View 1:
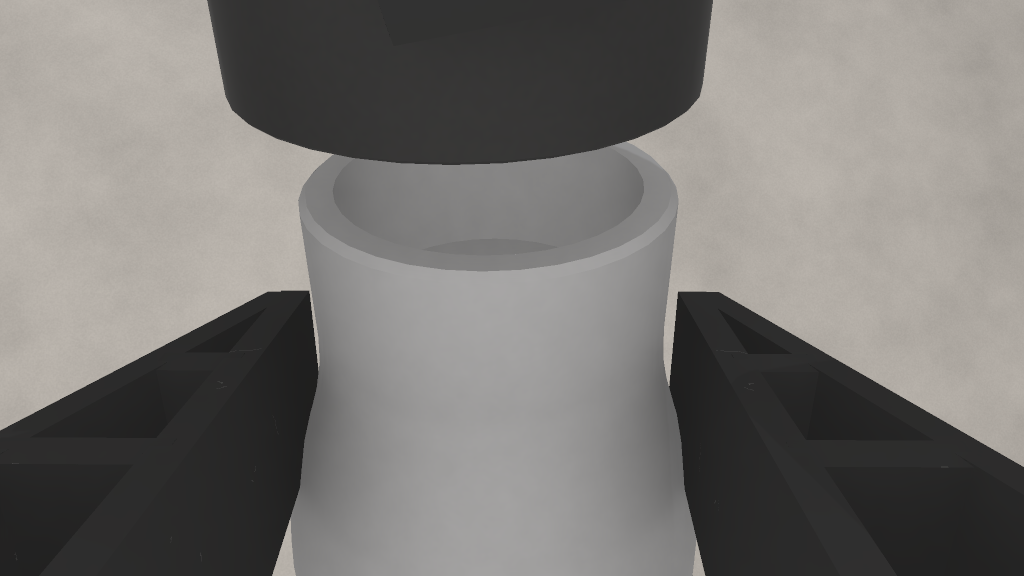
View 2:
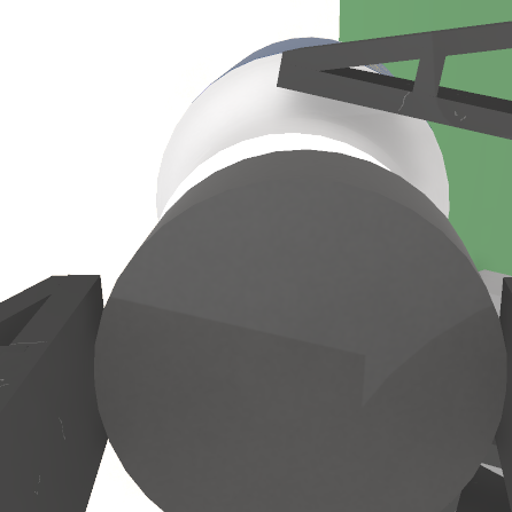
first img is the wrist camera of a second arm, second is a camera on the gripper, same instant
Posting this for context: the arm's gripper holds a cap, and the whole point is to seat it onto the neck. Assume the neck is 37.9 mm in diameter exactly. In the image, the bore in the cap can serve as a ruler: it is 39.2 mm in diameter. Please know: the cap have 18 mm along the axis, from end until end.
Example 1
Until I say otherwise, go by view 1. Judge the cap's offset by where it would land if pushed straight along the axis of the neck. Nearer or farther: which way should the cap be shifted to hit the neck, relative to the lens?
Farther
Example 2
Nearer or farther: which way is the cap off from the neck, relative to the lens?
Nearer
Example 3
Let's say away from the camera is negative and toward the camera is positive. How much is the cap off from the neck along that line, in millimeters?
+2.2 mm
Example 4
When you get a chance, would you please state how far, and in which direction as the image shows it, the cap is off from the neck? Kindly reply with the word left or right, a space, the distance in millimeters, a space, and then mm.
left 1.9 mm
